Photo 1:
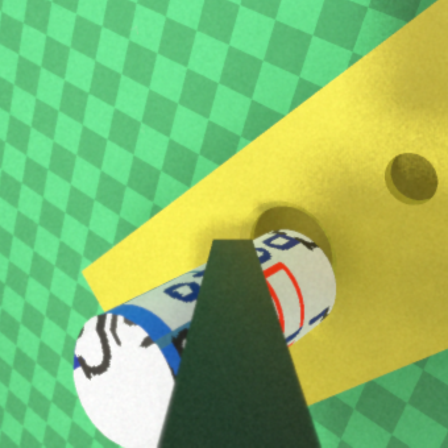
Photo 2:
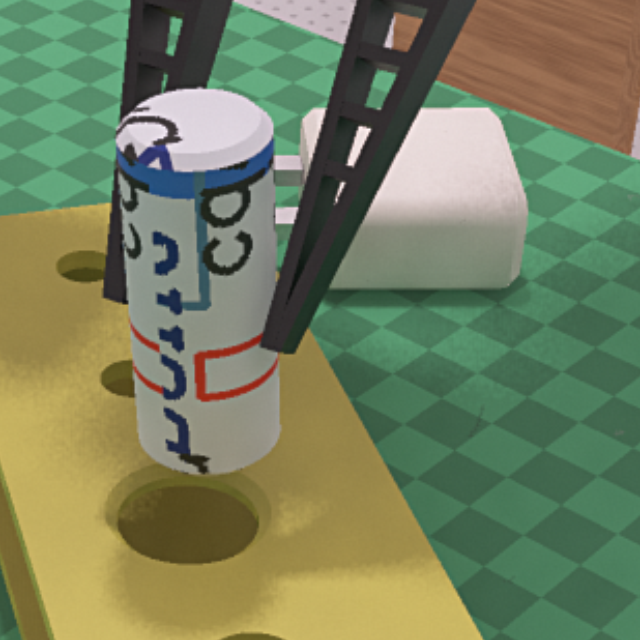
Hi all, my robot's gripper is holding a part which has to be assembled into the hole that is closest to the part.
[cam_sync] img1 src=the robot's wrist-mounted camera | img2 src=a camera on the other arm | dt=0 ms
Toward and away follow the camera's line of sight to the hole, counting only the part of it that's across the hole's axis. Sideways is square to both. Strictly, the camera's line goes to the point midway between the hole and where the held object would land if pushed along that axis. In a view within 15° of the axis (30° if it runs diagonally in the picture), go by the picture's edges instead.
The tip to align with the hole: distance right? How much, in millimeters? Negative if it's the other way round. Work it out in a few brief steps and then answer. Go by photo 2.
Tip at (209, 438), hole at (188, 510)
Gap along the axis ≈ 9.3 mm
Pushed straight in, it lands at (207, 485)
Its miss has a component of 19.2 px right
Scale that way ≈ 6.36 px/mm
Offset = 19.2 / 6.36 = 3.0 mm
Answer: -3.0

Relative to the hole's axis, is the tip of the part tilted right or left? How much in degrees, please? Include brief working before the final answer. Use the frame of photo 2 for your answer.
Tip at (209, 438)
50 mm back along its center line: (195, 154)
If it were straight, that would be at (219, 152)
The difference has a component of 24.0 px left
At about 7.15 px/mm, that's 24.0 / 7.15 = 3.4 mm
Its tail end leans asin(3.4 / 50) = 4° that way, so its tip points right
Answer: Right, 4°

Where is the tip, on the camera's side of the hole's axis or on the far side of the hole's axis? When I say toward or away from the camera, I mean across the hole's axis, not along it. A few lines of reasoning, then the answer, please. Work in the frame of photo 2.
Photo 2: tip at (209, 438), hole at (188, 510)
Photo 1: tip at (294, 276), hole at (285, 253)
Let g be the gap along the axis, d the offset away from photo 2's camera, and s the offset to the right in photo 2
s ≈ 3.0 mm
In photo 2 it looks 11.3 mm out along the axis: 0.78 g + 0.62 d = 11.3
In photo 1 it looks 1.4 mm out along the axis: 0.58 g - 0.76 d + 0.28 s = 1.4
Solving: g = 9.4 mm, d = 6.4 mm
Answer: Far side
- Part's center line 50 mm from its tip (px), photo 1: (138, 372)
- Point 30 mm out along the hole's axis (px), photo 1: (214, 305)
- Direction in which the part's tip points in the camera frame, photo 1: [0.58, -0.12, 0.81]
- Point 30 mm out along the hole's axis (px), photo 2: (192, 351)
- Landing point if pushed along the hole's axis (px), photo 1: (313, 261)
